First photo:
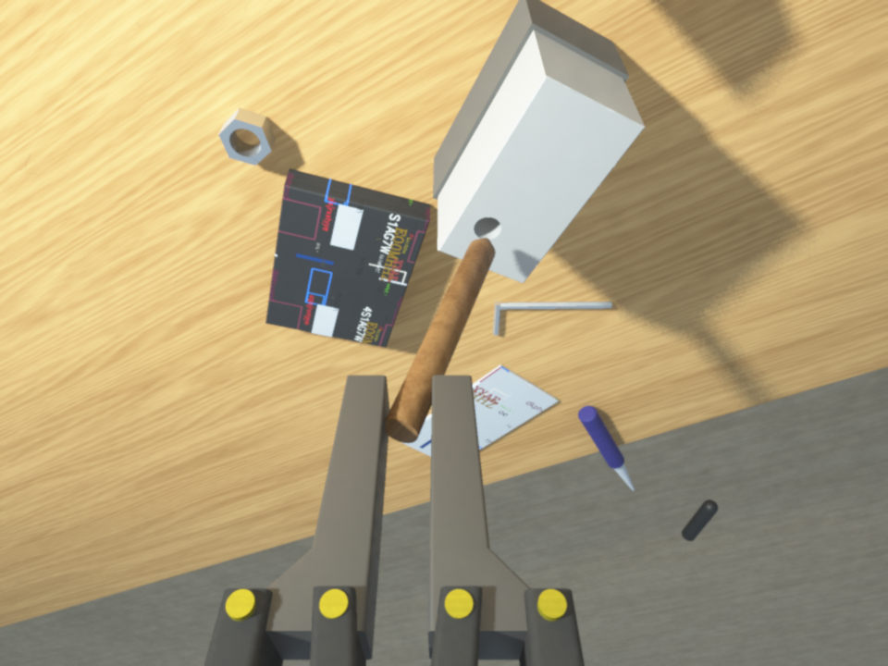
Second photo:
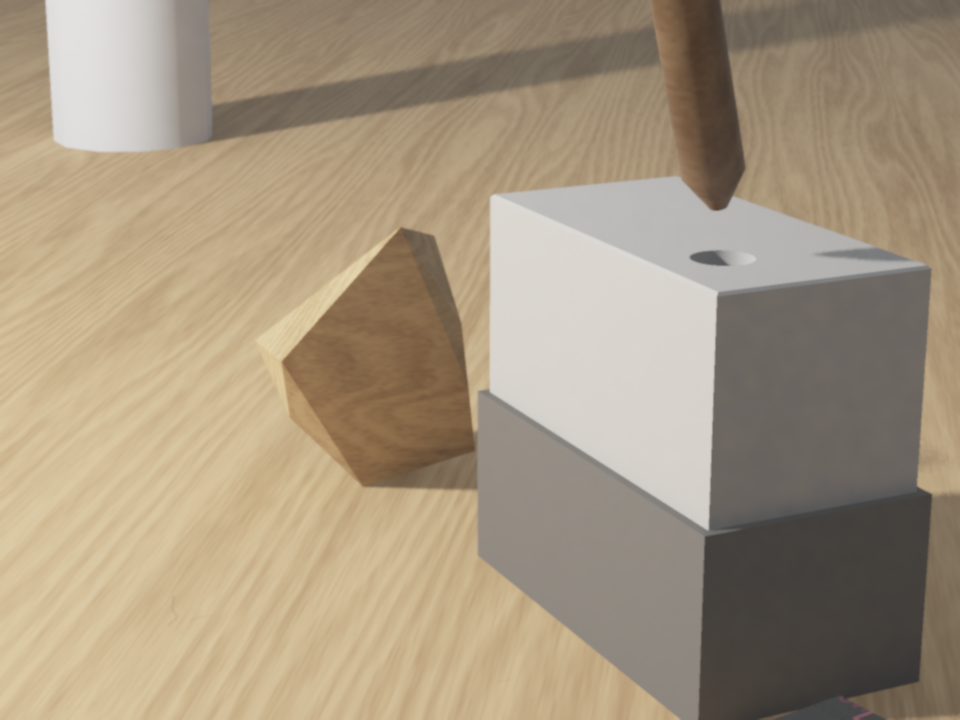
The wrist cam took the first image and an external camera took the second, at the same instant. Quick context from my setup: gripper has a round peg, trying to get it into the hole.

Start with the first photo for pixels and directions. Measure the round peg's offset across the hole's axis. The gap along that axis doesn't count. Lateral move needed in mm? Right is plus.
1 mm
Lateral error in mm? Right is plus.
-1 mm
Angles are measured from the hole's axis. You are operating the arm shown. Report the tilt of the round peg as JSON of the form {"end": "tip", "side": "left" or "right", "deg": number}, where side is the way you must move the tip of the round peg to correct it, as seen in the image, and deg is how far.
{"end": "tip", "side": "left", "deg": 18}
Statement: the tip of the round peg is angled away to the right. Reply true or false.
true
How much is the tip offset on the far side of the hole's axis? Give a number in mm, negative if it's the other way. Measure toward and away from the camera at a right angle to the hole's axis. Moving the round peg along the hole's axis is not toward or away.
0
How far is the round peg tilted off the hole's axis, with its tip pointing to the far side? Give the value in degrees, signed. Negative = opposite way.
3
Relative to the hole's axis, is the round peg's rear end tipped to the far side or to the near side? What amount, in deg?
3° to the near side
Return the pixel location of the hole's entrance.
(487, 228)
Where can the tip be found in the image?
(486, 241)
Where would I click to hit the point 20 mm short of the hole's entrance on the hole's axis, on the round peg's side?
(491, 271)
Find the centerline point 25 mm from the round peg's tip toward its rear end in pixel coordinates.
(462, 294)
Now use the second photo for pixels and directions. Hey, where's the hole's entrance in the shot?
(722, 258)
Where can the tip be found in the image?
(718, 206)
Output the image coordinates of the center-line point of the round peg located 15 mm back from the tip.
(701, 97)
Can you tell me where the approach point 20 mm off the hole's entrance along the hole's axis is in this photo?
(728, 100)
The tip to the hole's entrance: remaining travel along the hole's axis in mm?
7 mm
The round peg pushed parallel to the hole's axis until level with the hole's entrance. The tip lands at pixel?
(716, 258)
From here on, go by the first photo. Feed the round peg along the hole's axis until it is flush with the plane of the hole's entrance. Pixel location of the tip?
(485, 227)
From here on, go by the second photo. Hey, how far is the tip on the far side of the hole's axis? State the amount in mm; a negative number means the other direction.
0
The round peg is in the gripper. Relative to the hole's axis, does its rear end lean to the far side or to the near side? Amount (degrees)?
15° to the near side
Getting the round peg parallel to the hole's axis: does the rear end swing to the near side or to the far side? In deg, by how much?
15° to the far side
